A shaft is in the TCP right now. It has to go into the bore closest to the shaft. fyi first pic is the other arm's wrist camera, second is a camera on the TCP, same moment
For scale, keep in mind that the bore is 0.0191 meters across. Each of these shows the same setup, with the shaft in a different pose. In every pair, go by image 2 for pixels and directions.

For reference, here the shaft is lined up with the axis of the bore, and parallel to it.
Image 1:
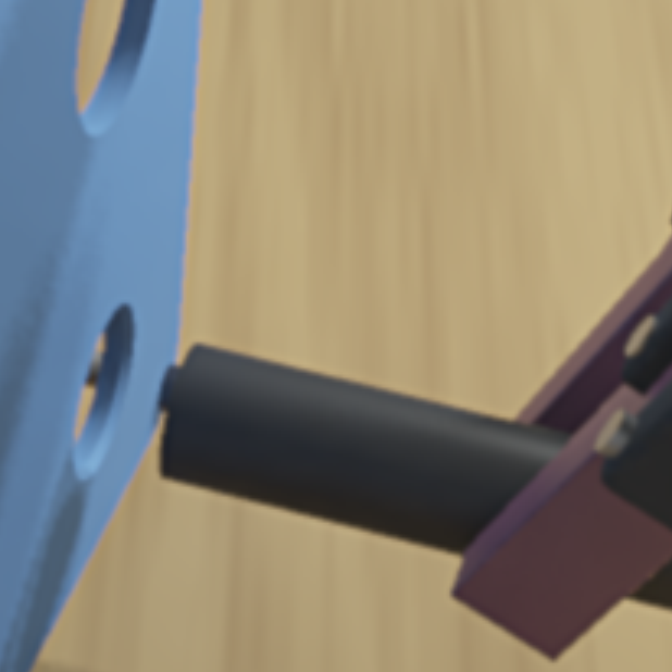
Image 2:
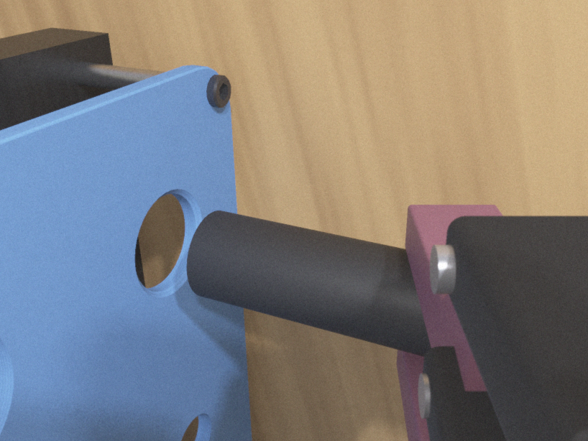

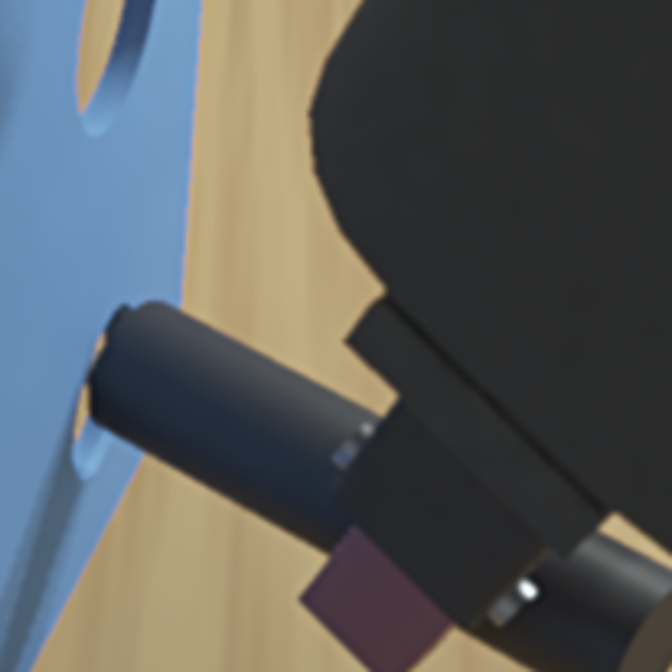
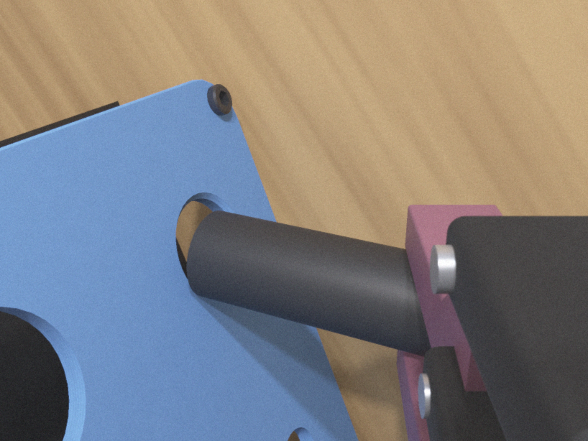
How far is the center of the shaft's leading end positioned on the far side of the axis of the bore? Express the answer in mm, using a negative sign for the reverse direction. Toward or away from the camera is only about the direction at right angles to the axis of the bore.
-5

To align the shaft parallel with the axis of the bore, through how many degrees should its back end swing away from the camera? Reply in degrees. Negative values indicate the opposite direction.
-5

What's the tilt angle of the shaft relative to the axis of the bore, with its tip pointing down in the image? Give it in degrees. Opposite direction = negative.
-21

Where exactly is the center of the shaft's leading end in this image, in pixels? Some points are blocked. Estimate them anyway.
(212, 253)

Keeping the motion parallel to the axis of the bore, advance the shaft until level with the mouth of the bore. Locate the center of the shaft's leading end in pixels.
(199, 256)

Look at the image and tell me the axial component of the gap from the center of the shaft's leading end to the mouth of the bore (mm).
3 mm
